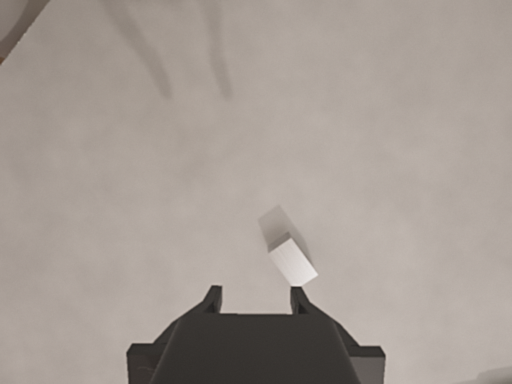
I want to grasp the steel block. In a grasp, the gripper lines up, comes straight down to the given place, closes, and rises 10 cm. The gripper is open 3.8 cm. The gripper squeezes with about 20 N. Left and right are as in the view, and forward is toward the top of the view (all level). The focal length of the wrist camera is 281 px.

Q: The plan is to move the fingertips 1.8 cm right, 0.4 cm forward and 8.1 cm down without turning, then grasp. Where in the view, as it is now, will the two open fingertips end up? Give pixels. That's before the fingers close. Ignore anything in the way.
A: [255, 240] and [300, 241]

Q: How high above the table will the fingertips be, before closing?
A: 1.0 cm

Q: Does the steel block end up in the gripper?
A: No.

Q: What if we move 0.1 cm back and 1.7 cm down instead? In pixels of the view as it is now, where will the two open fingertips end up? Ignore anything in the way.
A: [225, 280] and [286, 281]

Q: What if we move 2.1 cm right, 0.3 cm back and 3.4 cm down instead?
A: [259, 272] and [315, 272]
